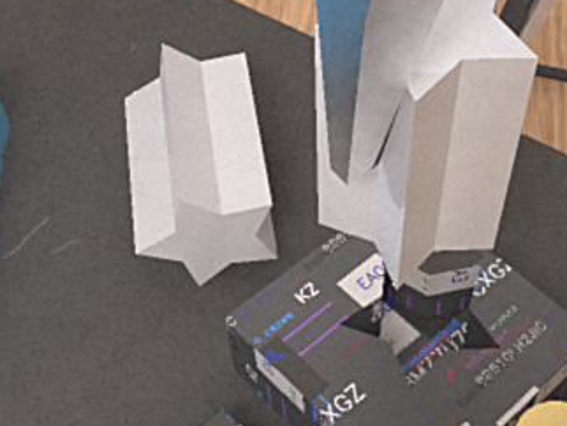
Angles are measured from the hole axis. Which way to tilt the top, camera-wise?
Away from the camera.
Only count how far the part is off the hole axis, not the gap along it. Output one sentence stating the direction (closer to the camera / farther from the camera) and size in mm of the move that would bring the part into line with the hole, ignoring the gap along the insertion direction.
Move it 5.4 mm closer to the camera.
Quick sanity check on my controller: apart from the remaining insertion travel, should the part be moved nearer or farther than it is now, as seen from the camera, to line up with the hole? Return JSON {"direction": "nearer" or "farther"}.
{"direction": "nearer"}
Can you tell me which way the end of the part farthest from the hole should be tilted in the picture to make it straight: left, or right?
Left
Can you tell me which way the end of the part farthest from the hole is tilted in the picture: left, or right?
Right
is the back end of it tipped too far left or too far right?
right
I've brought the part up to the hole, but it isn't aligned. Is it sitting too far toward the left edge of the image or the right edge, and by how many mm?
The left edge, 5.1 mm
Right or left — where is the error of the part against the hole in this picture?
Left
